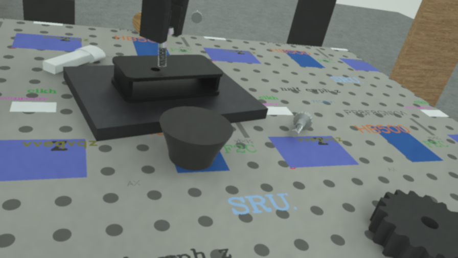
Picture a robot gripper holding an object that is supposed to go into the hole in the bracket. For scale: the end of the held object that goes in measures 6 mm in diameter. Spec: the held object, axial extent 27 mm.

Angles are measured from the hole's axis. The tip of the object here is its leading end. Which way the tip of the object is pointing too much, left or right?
It points too much to the right.

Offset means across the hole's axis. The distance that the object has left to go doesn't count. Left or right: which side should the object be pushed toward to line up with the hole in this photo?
left
